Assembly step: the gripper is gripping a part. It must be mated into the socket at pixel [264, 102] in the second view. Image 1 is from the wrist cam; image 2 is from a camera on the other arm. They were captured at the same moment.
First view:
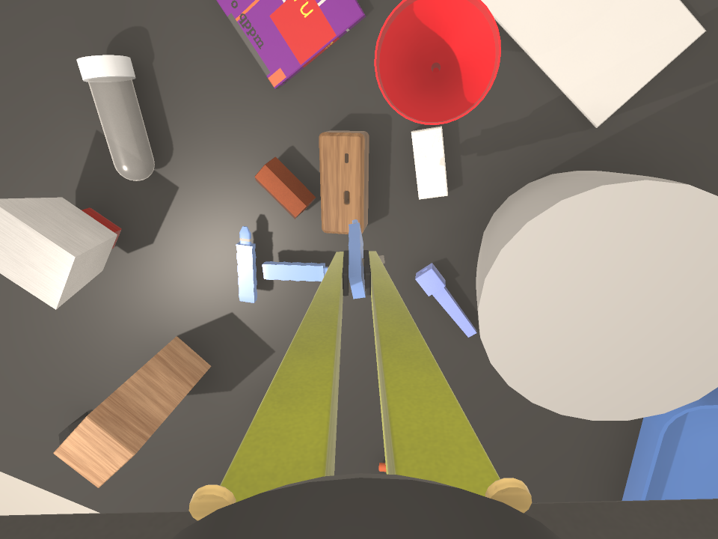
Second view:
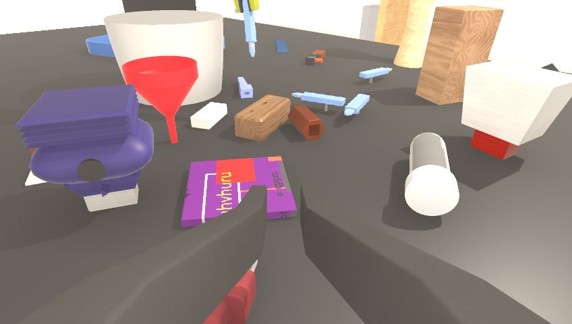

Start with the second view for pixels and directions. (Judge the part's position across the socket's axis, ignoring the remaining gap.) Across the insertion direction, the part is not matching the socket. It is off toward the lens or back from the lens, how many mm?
Back from the lens, 9.6 mm.
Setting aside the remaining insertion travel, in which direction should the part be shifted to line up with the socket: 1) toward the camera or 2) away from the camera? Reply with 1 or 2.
1
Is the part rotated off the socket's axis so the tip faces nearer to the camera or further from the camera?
nearer
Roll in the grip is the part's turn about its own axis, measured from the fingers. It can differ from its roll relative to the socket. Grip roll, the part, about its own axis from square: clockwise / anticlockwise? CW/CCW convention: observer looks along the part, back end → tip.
anticlockwise
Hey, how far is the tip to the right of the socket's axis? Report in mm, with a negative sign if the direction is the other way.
-9.2
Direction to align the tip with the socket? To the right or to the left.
right
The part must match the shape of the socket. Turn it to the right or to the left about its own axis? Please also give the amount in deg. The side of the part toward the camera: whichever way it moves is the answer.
left, 9°
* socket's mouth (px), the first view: (346, 197)
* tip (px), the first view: (355, 222)
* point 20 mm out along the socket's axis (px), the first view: (339, 205)
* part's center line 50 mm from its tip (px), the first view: (357, 279)
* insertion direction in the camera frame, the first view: [0.17, -0.37, 0.91]
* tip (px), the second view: (252, 56)
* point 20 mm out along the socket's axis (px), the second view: (263, 81)
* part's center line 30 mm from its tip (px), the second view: (249, 19)
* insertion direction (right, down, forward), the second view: [-0.01, 0.86, 0.52]
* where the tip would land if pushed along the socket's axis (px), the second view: (254, 99)
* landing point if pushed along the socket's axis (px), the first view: (367, 204)
